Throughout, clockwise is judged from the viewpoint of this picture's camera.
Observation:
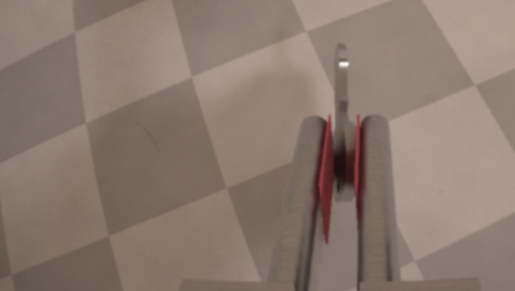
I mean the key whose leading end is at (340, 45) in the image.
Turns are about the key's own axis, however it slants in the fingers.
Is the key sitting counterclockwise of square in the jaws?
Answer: no

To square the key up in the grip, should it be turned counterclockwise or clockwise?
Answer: counterclockwise
